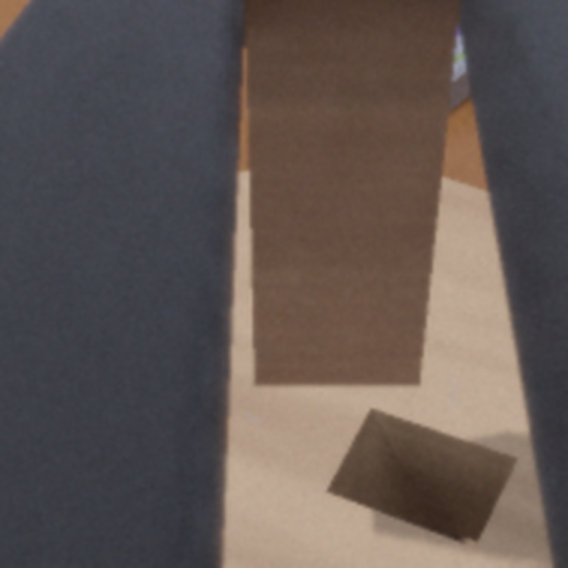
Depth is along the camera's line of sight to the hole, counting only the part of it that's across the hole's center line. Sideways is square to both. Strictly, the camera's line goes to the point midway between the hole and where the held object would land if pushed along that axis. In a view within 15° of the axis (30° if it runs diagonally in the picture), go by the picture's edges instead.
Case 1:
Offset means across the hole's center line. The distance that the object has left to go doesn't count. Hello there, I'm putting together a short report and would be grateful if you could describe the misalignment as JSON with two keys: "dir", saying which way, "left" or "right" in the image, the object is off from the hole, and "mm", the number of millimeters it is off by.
{"dir": "left", "mm": 1.1}
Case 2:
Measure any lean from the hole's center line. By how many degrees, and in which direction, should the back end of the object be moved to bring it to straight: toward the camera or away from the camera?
13°, away from the camera
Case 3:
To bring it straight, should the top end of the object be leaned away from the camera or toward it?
Lean it 13 degrees away from the camera.
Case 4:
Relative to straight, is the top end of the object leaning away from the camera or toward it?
It leans 13 degrees toward the camera.
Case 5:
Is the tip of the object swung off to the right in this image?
No.
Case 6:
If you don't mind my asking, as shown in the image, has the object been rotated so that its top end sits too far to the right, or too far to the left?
Its top end sits 14° too far to the right.
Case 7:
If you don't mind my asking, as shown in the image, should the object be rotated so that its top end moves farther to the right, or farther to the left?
Its top end should move 14° farther to the left.
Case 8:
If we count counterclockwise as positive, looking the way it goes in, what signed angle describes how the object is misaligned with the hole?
29°
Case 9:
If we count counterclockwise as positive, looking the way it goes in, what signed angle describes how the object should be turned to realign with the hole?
-29°
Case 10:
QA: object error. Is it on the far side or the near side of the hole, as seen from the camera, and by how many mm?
Far side, 0.9 mm
